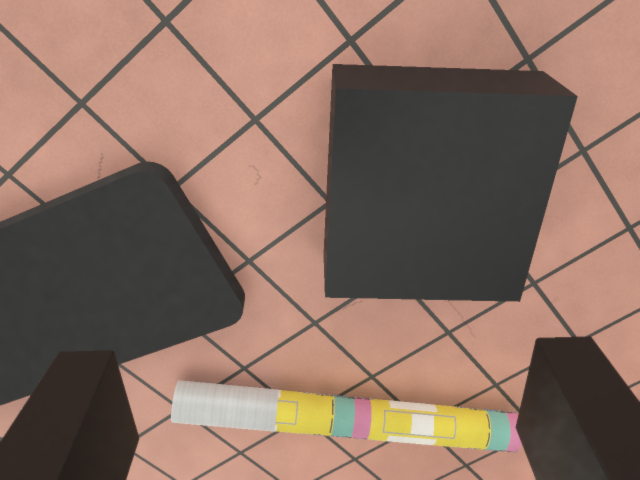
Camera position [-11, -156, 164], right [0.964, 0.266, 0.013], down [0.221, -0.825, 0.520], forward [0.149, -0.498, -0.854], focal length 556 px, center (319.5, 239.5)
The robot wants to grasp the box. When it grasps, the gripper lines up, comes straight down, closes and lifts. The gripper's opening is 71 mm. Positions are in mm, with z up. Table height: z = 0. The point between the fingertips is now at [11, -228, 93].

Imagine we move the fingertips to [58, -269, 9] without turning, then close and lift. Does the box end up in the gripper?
No

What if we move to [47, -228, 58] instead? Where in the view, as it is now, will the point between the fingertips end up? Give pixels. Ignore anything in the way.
[467, 309]
